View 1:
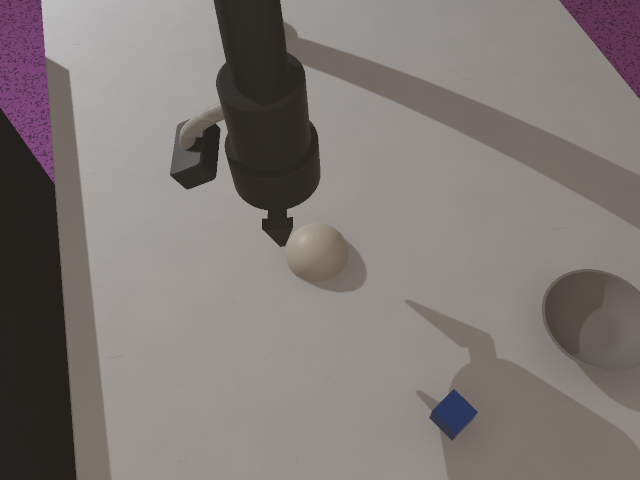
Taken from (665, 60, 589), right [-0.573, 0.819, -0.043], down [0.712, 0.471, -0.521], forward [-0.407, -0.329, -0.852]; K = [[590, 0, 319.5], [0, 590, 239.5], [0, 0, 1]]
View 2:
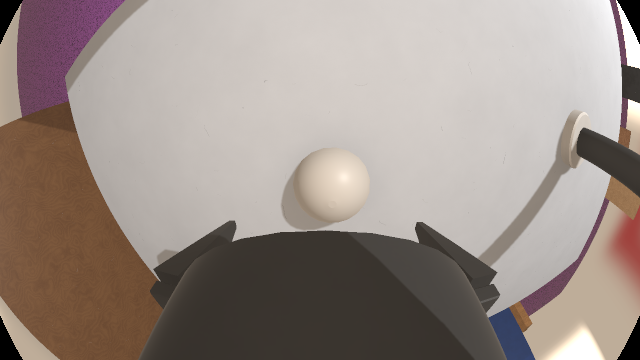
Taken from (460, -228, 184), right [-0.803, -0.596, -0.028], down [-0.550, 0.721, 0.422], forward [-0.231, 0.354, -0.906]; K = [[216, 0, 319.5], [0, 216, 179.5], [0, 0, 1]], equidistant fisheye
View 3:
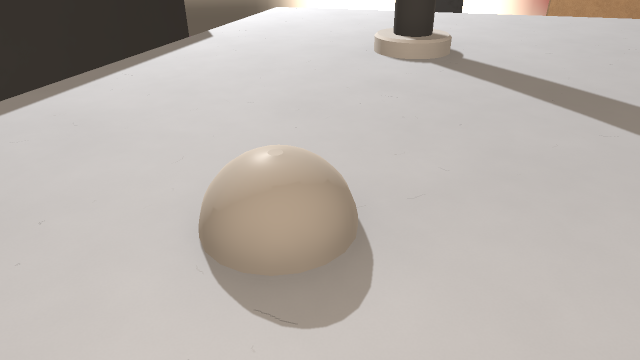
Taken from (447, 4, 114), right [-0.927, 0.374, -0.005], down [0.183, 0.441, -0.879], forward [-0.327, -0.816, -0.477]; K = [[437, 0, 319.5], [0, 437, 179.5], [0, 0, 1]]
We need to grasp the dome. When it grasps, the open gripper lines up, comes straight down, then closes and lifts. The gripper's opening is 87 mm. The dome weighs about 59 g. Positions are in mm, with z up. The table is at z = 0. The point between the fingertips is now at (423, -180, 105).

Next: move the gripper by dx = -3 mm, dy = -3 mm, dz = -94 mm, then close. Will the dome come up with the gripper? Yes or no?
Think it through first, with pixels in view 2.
Open fingertips: (280, 158) and (381, 159)
Their height above the table: 11 mm
Way in: clear.
The fingers overlap it by 13 mm from their tips.
They meet a corner or a slope.
That's too steep for friction to hold.
Answer: No

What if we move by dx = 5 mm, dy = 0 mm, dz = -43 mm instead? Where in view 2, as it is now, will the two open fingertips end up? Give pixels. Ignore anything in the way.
(252, 180) and (388, 181)

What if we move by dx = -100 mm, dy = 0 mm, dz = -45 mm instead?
(371, 252) and (462, 244)

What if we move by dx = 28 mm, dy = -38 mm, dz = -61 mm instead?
(260, 109) and (393, 109)

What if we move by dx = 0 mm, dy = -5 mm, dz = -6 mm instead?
(244, 210) and (418, 211)
